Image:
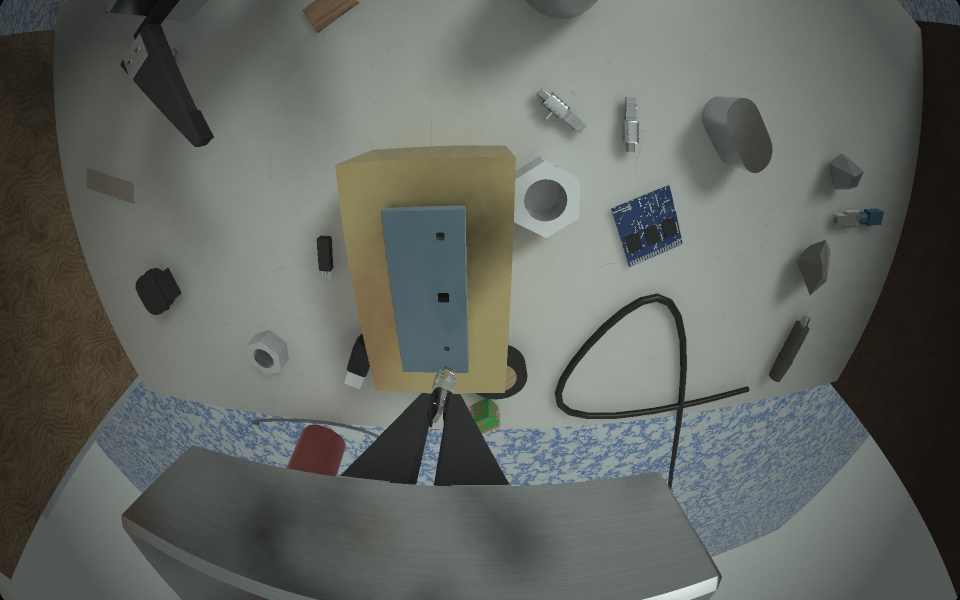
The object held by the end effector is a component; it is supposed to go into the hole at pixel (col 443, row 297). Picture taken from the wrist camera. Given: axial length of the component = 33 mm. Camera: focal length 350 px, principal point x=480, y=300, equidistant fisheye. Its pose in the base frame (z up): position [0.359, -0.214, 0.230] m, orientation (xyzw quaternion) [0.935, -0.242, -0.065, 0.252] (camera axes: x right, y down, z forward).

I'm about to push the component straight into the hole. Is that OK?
No. Swing the component's back end 4° to the right and 5° further from the camera, pivoting on its tip. Turn it 28° anticlockwise, as seen from its back end. Shift the component 7 mm to the left and 31 mm nearer to the camera. Then guide it straight in.
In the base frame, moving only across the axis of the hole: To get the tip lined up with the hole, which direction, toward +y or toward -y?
+y
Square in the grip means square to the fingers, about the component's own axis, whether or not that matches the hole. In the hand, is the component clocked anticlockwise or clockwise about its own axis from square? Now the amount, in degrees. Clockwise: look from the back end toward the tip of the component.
Unclear from this view: probably between 33° clockwise and 5° clockwise. I'd look again from closer, or from another side.
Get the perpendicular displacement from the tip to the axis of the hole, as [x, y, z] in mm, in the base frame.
[14.0, 28.1, 0.0]
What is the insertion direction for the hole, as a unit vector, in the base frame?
[0.00, 0.00, -1.00]
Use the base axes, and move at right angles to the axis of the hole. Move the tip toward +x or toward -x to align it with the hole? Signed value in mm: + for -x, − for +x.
-14
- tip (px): x=447, y=370
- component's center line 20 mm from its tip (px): x=441, y=397
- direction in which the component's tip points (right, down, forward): [0.05, -0.42, 0.91]
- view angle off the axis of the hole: 30°
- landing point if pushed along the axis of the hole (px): x=449, y=349
